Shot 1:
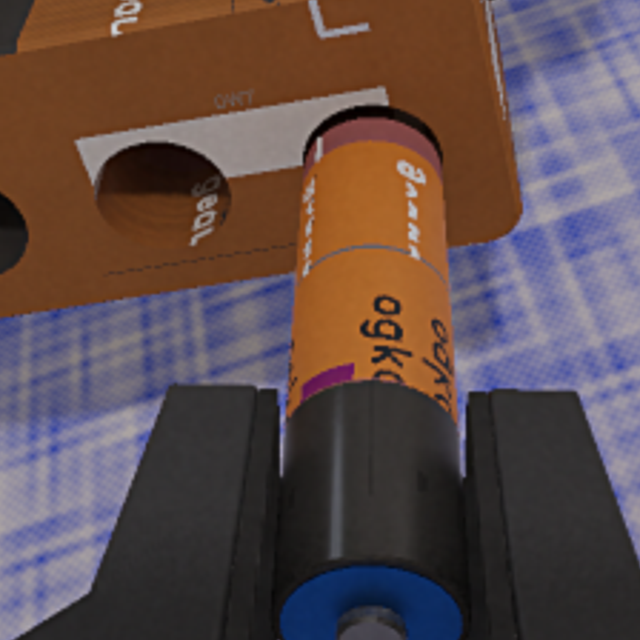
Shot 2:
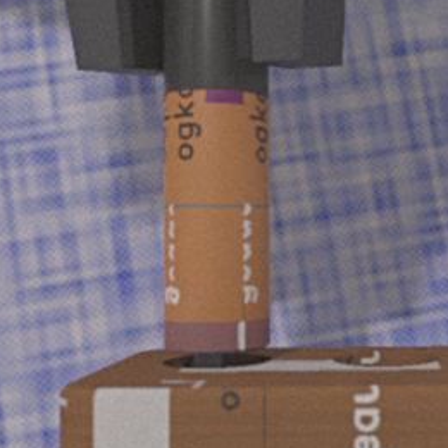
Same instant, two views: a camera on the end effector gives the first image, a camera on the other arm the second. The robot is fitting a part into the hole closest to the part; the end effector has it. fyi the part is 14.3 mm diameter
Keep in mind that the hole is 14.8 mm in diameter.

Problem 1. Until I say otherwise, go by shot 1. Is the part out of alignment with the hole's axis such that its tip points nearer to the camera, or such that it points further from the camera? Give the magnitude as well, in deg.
0°
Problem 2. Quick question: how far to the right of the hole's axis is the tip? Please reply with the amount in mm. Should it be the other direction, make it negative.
0.0
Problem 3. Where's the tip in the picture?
(372, 171)
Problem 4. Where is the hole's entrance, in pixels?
(372, 161)
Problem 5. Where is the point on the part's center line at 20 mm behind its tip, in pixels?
(372, 312)
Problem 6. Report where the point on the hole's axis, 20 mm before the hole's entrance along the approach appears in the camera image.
(371, 299)
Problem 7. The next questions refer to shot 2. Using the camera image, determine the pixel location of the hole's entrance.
(218, 360)
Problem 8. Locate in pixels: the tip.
(217, 347)
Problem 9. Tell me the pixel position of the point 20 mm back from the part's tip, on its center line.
(217, 201)
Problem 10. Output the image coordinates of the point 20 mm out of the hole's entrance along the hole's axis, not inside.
(218, 215)
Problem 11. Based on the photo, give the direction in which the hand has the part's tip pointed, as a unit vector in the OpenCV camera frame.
[0.01, 1.00, -0.03]
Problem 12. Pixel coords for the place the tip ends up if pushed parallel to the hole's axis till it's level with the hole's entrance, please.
(217, 360)
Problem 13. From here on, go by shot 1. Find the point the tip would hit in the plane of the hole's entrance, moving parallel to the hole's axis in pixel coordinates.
(372, 159)
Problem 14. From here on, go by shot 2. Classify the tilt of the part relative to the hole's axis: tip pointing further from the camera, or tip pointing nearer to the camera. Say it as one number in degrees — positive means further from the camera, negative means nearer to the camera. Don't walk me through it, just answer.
0
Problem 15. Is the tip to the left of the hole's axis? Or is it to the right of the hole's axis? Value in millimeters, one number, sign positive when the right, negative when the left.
-0.1
